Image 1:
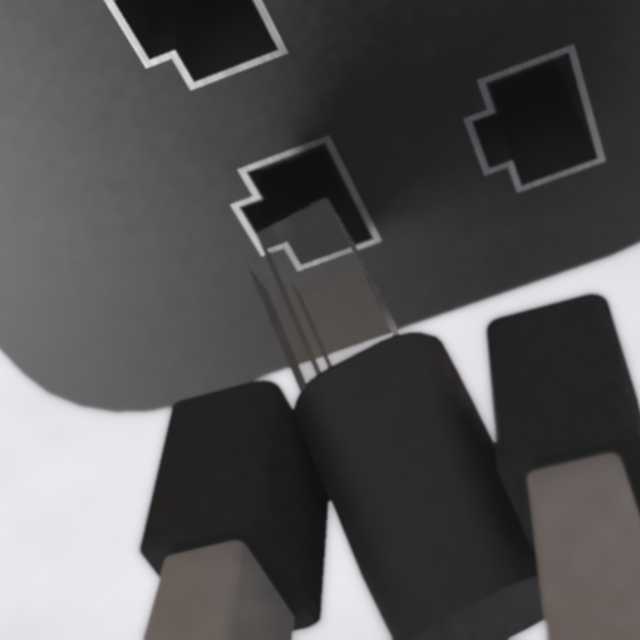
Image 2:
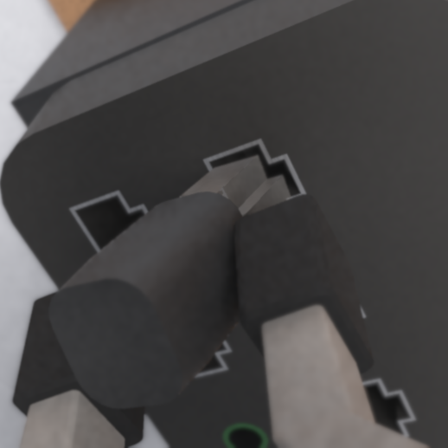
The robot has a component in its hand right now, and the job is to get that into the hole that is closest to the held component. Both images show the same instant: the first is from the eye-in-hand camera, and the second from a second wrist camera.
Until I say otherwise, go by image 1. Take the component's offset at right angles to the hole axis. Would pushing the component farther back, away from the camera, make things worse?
Yes
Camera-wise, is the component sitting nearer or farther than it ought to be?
farther
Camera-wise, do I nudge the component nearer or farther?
nearer
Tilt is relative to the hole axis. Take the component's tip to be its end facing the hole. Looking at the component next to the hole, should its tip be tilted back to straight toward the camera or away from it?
Its tip should be tilted back away from the camera.
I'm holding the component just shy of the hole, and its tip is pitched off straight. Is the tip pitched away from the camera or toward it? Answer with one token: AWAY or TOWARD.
TOWARD
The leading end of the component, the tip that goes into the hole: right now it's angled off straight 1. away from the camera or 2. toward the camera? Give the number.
2
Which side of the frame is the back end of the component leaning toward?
Right
